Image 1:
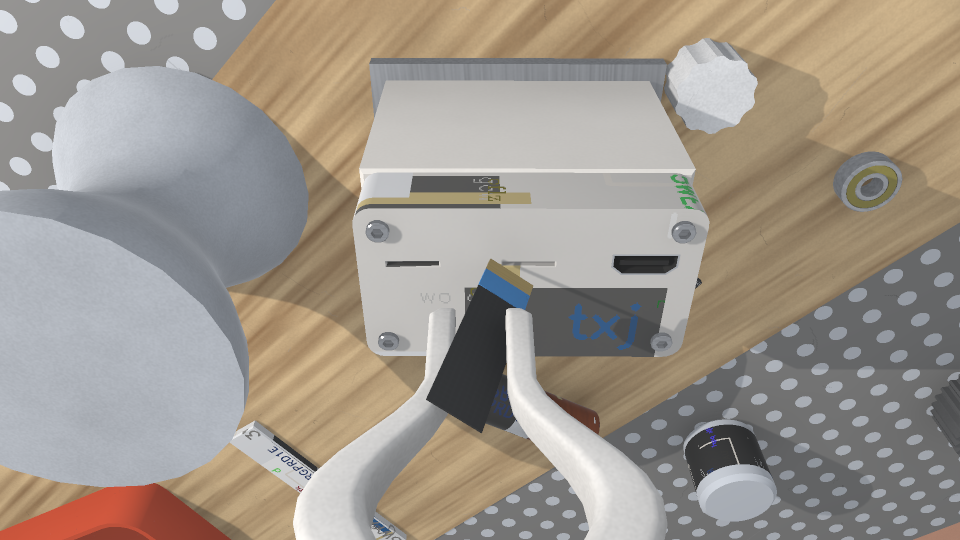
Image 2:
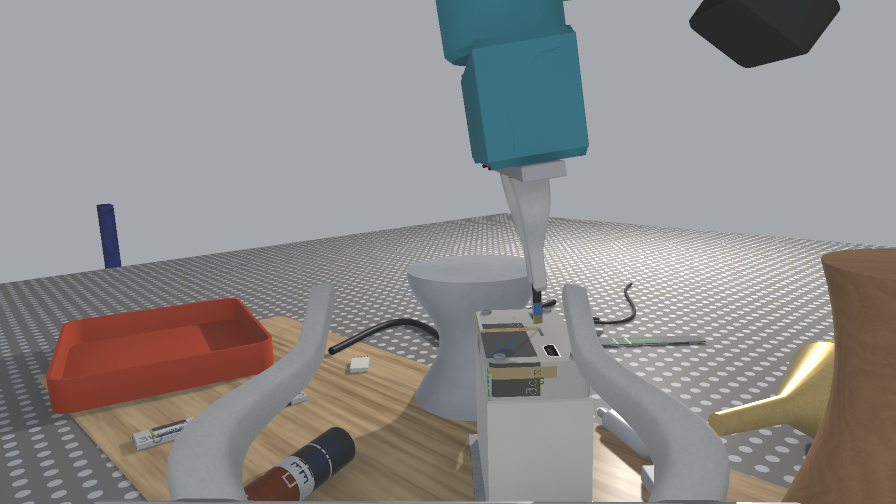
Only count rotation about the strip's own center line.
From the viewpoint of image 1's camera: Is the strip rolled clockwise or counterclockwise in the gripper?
Clockwise
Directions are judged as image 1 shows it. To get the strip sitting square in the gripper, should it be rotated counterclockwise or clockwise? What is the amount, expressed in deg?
29.4° counterclockwise
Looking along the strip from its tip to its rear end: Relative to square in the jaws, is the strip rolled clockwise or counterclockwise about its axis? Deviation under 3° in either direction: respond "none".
Counterclockwise
